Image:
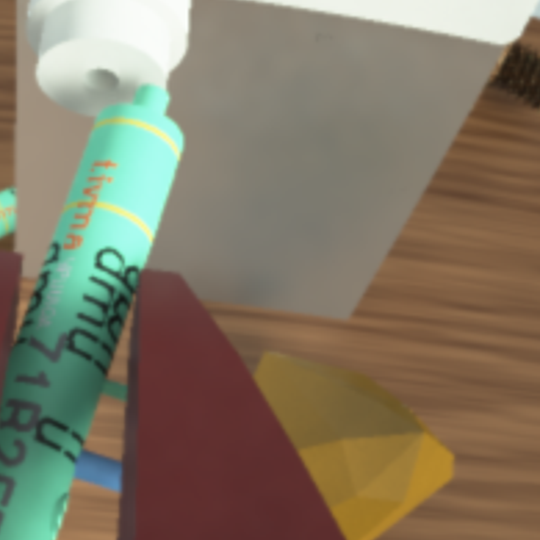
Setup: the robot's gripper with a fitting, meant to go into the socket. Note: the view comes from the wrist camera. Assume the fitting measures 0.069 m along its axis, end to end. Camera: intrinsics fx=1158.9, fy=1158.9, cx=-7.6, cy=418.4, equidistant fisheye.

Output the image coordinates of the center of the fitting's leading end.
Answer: (152, 93)
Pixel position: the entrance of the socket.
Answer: (101, 79)
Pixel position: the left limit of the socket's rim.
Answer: (83, 77)
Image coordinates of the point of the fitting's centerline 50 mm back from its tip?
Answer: (6, 513)
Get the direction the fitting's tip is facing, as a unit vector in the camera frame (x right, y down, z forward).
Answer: [0.33, -0.90, 0.29]
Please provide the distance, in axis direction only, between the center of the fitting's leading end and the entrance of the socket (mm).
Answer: 2 mm
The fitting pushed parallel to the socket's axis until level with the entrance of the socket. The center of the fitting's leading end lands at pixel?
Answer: (154, 80)
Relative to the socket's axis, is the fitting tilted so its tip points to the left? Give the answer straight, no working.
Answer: No
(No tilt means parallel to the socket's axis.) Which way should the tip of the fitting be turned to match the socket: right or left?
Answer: Left
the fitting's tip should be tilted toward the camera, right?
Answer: no
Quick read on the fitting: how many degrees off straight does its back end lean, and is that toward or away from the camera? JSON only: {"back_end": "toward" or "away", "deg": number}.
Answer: {"back_end": "away", "deg": 2}
